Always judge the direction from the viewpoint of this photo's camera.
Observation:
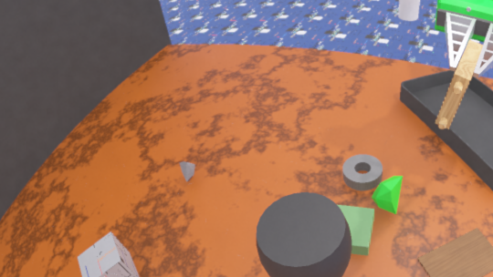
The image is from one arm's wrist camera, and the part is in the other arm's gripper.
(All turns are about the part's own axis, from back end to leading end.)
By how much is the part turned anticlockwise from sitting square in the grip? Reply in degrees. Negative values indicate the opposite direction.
-9
